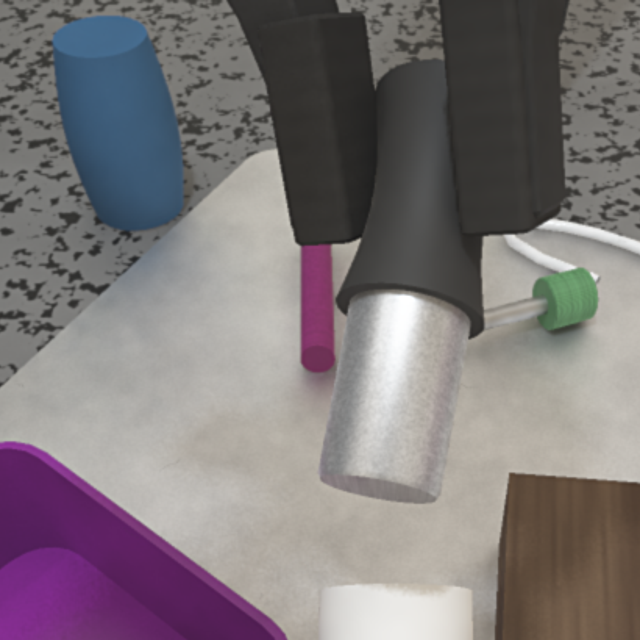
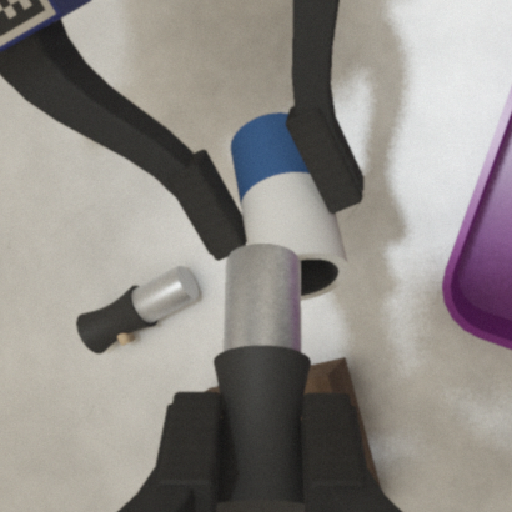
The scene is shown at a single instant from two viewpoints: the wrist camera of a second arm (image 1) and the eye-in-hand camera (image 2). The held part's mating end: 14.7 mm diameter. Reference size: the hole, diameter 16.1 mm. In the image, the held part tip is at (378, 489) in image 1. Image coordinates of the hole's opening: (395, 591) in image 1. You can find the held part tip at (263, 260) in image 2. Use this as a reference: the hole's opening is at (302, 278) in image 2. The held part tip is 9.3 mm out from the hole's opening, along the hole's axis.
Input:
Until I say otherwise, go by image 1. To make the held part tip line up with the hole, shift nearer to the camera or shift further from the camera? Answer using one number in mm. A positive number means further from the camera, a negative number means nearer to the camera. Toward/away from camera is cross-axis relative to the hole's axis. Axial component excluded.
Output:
28.4

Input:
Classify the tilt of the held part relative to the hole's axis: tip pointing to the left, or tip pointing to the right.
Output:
Left

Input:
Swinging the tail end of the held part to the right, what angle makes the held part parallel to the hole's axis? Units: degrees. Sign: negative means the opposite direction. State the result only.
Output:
-10

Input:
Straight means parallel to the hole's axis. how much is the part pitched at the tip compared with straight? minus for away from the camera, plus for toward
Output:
-2°

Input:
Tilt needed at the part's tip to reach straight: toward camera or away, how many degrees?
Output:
Toward, 2°

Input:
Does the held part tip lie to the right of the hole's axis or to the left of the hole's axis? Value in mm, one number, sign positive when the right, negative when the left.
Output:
-2.3
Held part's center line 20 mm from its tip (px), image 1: (407, 326)
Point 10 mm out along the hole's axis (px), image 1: (395, 524)
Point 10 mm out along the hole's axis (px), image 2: (310, 316)
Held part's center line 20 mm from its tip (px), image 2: (262, 356)
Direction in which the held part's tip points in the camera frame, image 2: [0.00, -0.91, 0.41]
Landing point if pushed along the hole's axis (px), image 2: (255, 221)
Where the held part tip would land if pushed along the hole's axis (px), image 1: (378, 568)
